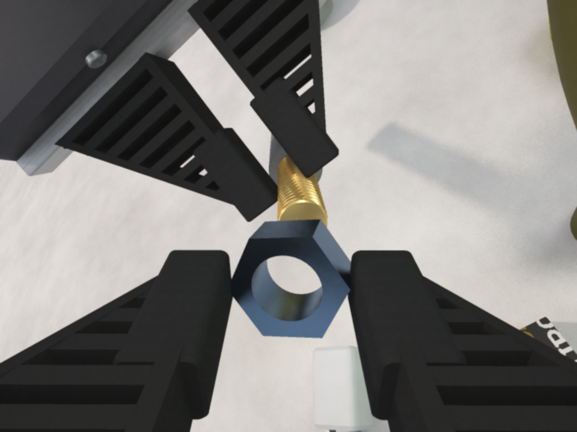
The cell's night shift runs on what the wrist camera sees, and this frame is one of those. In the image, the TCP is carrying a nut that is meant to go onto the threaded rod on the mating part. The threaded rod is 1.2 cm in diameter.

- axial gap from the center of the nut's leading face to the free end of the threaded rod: 13.6 mm
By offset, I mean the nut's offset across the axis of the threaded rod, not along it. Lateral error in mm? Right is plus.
-2.1 mm
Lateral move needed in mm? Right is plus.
2.1 mm
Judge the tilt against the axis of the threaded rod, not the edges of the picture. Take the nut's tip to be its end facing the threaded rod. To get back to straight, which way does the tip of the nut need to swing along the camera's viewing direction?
Toward the camera
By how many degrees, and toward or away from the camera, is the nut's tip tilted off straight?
10 degrees, away from the camera.
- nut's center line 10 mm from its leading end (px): [286, 288]
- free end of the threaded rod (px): [302, 223]
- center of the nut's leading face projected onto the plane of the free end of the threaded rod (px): [294, 233]
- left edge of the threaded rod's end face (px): [278, 226]
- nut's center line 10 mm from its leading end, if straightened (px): [300, 296]
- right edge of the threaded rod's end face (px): [327, 220]
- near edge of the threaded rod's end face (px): [300, 200]
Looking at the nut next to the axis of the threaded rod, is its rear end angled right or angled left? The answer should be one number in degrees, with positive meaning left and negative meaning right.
13
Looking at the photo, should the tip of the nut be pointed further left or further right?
It should be pointed further left.
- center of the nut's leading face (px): [297, 265]
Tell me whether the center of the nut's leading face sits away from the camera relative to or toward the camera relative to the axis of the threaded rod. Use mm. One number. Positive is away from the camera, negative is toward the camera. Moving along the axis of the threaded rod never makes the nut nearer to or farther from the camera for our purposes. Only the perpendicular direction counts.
2.3
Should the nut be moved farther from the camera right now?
No
